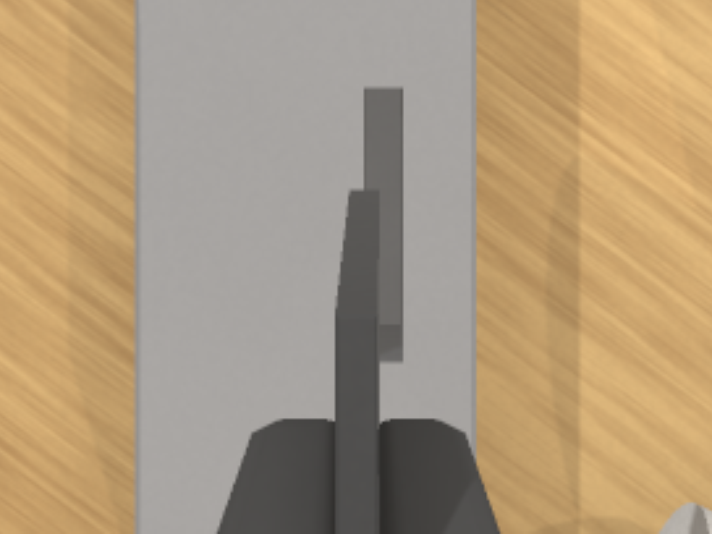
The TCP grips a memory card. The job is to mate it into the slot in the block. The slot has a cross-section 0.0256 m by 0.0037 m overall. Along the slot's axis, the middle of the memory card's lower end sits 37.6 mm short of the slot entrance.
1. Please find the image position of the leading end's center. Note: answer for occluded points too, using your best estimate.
[364, 362]

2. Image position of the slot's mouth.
[383, 225]

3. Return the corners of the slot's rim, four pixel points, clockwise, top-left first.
[364, 88], [403, 88], [403, 362], [364, 361]

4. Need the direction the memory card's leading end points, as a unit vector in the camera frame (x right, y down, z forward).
[0.02, -0.01, 1.00]

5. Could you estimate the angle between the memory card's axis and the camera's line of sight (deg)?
16.8 degrees

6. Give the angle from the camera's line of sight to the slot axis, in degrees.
11.7 degrees

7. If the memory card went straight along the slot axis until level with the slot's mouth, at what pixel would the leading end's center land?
[366, 243]

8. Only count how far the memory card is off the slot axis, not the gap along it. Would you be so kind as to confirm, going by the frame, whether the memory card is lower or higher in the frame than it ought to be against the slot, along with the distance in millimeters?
Lower, 2 mm

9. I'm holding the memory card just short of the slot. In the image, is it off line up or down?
down

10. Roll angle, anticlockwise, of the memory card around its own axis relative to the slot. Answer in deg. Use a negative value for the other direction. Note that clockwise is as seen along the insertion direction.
0.0
